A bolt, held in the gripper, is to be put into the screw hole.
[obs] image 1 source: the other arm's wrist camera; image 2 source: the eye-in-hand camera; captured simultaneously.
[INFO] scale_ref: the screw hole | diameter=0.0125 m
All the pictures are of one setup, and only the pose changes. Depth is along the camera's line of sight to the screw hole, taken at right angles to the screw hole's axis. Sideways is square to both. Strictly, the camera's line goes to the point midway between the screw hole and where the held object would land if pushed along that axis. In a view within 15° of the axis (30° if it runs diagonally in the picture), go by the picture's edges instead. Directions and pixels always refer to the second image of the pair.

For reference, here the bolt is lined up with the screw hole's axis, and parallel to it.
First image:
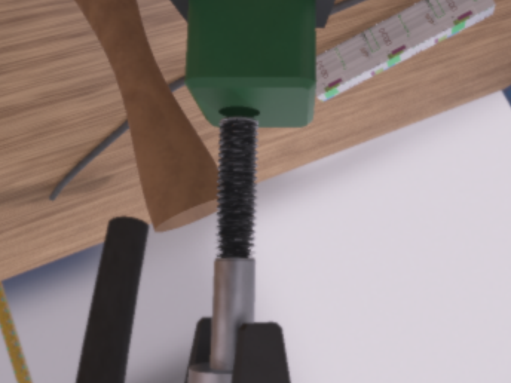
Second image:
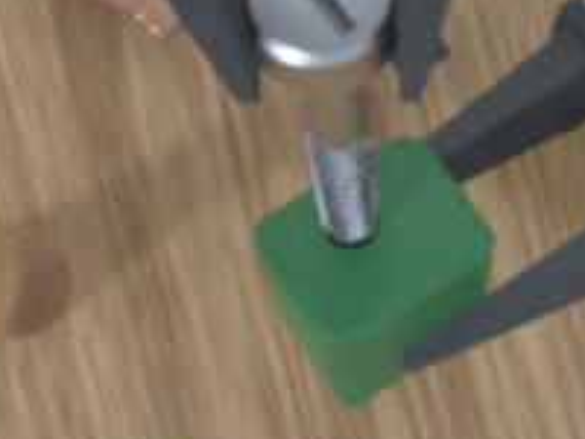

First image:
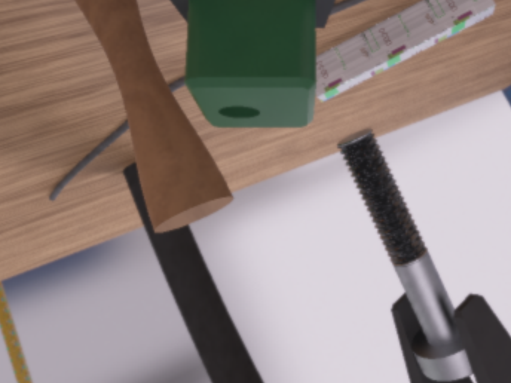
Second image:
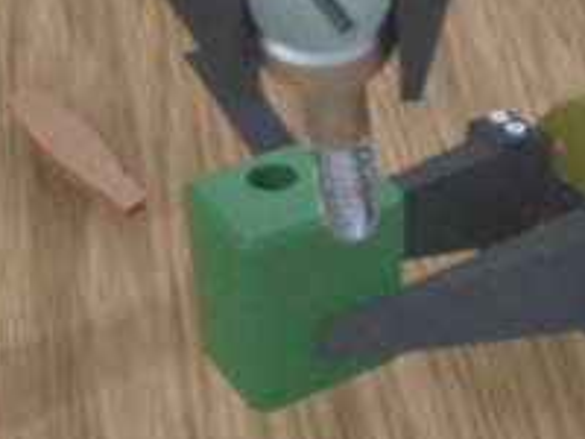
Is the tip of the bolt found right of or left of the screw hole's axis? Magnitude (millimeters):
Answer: Right, 16.8 mm
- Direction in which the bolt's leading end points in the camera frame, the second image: [-0.01, 0.35, 0.94]

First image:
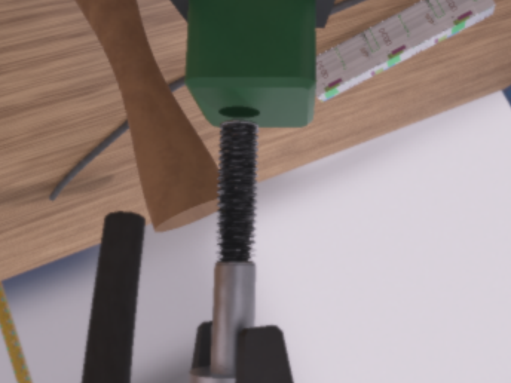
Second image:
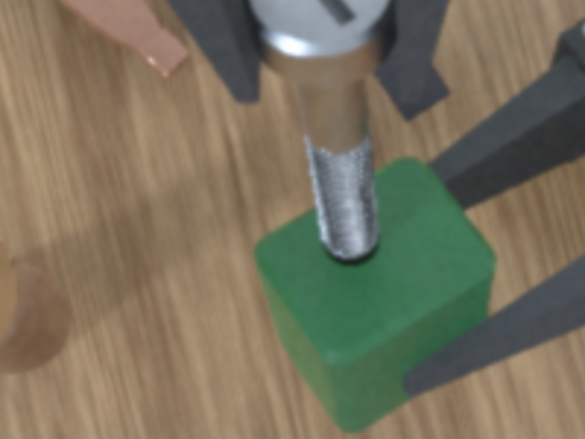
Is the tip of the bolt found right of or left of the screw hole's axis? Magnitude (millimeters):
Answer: 0.0 mm
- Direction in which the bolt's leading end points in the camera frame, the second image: [-0.01, 0.41, 0.91]

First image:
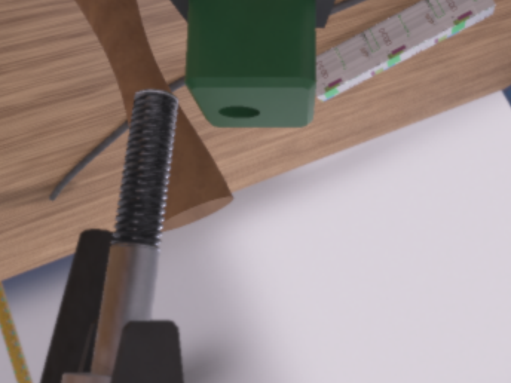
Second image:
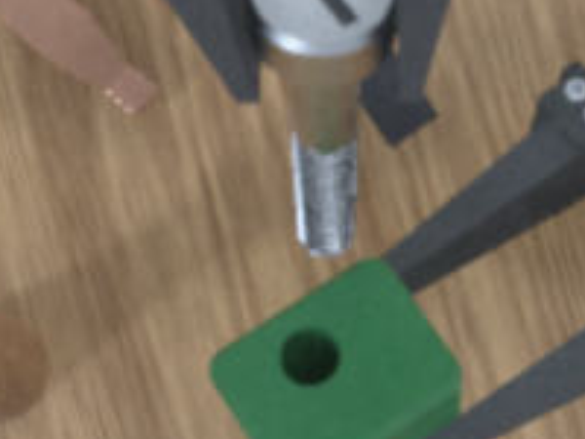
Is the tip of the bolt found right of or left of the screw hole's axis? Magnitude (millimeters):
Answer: Right, 11.9 mm
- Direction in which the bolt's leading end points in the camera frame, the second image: [-0.07, 0.41, 0.91]

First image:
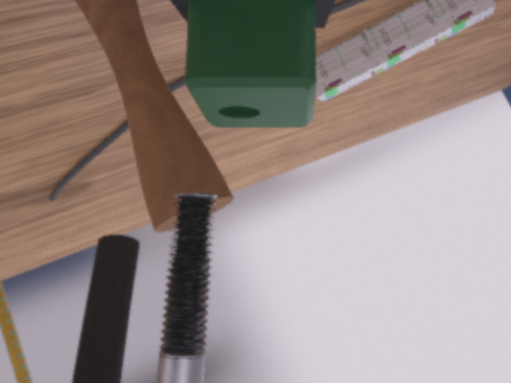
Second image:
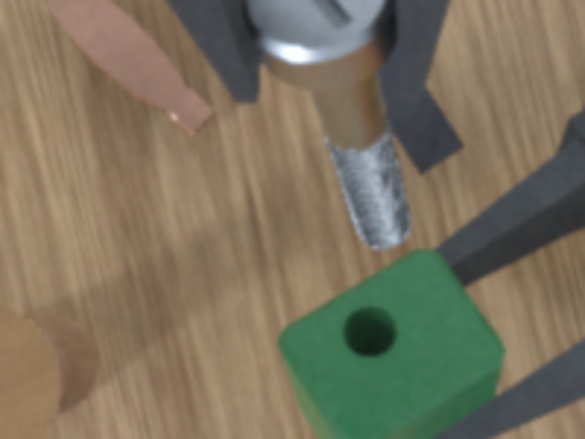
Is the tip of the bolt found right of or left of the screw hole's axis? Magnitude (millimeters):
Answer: Right, 5.1 mm
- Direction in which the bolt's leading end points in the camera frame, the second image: [0.09, 0.38, 0.92]

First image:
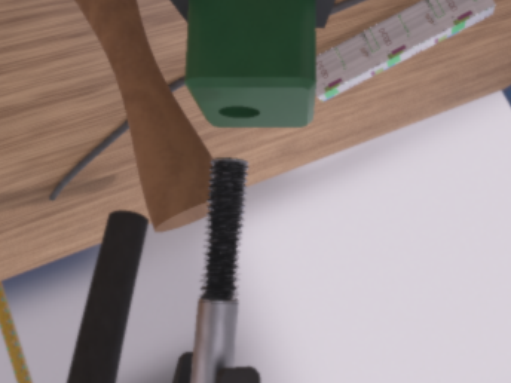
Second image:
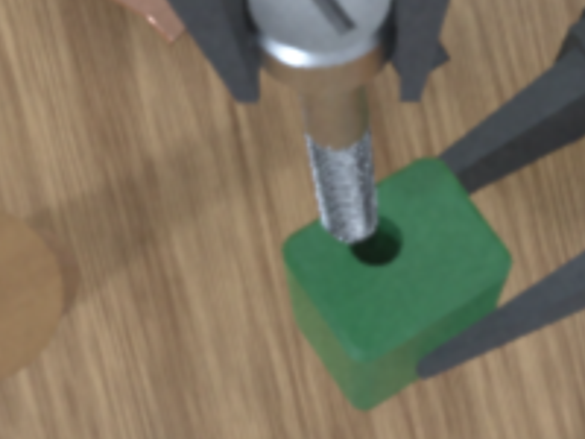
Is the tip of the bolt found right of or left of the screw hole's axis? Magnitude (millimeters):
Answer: Left, 5.5 mm
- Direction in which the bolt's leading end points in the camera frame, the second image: [-0.01, 0.35, 0.94]
